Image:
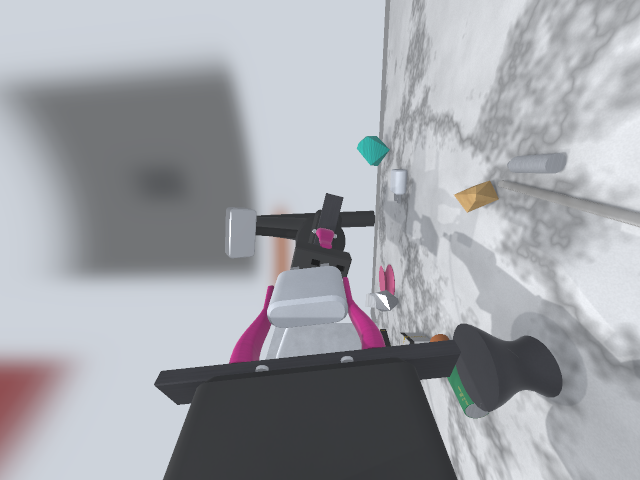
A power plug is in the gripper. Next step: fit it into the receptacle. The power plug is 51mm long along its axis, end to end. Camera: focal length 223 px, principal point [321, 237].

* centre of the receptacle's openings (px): [327, 265]
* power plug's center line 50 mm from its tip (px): [307, 312]
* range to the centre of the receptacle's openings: 19.5 cm
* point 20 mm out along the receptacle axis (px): [328, 274]
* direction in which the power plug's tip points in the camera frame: [-0.02, -0.36, 0.93]
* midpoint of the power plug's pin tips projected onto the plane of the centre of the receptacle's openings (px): [311, 255]
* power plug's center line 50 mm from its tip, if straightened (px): [305, 303]
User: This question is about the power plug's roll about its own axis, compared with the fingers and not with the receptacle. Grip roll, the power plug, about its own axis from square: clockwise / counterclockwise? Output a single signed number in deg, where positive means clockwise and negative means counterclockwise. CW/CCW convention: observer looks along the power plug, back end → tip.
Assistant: 0
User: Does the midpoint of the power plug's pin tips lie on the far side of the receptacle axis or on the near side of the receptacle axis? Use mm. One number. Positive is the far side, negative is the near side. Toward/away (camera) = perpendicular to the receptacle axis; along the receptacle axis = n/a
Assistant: -9.0
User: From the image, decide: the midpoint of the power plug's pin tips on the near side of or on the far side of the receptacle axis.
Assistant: near side
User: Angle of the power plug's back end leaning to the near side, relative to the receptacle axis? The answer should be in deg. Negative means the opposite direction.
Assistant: -7
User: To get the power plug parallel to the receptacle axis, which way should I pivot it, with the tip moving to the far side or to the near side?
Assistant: far side
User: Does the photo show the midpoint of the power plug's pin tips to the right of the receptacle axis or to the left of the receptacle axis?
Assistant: left
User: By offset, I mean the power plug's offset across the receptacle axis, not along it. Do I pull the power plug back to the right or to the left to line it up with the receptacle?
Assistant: right
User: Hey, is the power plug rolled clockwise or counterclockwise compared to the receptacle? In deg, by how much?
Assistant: counterclockwise, 21 degrees
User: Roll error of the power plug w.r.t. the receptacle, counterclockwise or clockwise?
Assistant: counterclockwise
